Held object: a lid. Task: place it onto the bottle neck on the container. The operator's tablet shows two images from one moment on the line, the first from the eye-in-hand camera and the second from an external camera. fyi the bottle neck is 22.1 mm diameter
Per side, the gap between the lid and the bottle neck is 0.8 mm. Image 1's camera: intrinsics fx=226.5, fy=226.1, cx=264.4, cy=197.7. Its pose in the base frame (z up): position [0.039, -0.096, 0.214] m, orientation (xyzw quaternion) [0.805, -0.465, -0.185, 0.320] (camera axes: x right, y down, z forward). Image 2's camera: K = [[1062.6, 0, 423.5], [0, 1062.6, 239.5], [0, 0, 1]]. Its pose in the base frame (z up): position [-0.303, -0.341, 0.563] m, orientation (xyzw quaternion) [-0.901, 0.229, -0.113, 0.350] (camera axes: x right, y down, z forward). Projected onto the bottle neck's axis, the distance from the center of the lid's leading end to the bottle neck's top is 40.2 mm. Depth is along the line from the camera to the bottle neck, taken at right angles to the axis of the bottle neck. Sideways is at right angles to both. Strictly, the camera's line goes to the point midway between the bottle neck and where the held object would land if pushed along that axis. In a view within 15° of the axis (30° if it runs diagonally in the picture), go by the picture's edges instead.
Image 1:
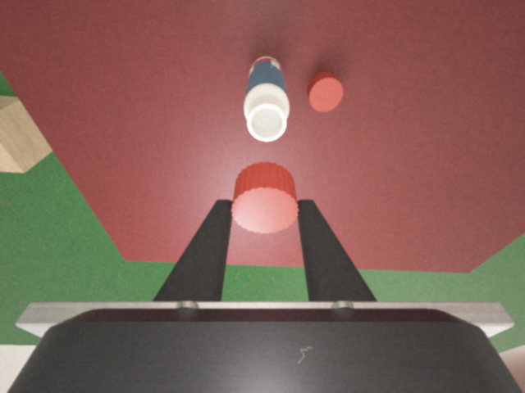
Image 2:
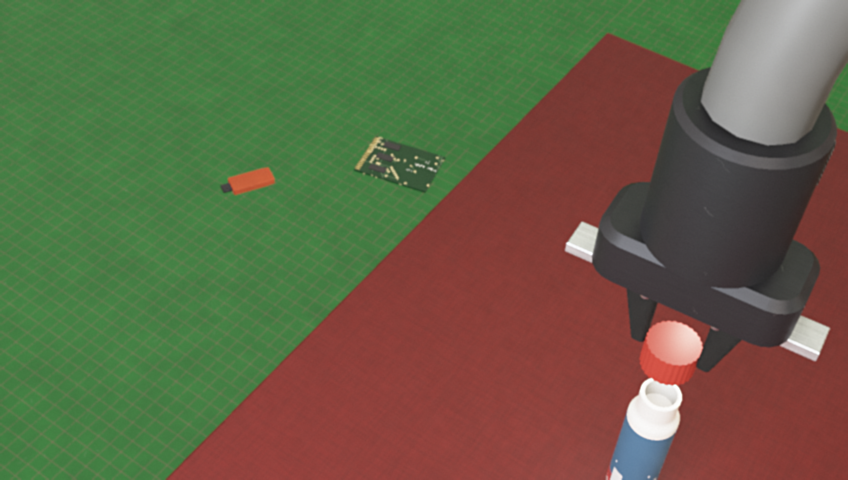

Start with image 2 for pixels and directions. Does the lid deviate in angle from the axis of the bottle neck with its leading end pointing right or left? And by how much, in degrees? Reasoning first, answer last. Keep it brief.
Leading end at (667, 363)
10 mm back along its center line: (671, 351)
If it were straight, that would be at (671, 351)
The difference has a component of 0.0 px right
At about 2.06 px/mm, that's 0.0 / 2.06 = 0.0 mm
Its tail end leans asin(0.0 / 10) = 0° that way
Answer: 0°
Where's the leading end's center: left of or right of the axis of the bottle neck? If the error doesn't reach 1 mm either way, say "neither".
Left
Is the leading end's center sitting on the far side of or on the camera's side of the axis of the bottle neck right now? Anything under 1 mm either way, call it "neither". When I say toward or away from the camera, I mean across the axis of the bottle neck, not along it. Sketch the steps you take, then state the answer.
Image 2: leading end at (667, 363), bottle neck at (661, 393)
Image 1: leading end at (264, 186), bottle neck at (266, 123)
Let g be the gap along the axis, d the offset away from image 2's camera, and s the offset to the right in image 2
s ≈ -2.4 mm
In image 2 it looks 15.4 mm out along the axis: 0.61 g + 0.79 d = 15.4
In image 1 it looks 27.8 mm out along the axis: 0.42 g - 0.9 d - 0.09 s = 27.8
Solving: g = 40.5 mm, d = -11.8 mm
Answer: Camera's side
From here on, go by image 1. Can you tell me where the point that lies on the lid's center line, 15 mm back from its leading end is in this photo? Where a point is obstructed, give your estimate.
(264, 209)
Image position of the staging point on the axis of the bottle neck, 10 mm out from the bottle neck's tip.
(266, 132)
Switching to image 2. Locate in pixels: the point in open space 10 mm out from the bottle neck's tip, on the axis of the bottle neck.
(665, 382)
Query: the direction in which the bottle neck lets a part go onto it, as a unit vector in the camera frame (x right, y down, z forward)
[-0.04, 0.68, 0.73]
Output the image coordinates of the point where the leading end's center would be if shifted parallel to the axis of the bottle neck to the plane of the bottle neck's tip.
(651, 408)
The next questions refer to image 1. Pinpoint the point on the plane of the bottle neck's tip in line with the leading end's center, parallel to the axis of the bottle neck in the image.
(264, 142)
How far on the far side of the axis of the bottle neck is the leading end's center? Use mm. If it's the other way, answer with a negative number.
11.9
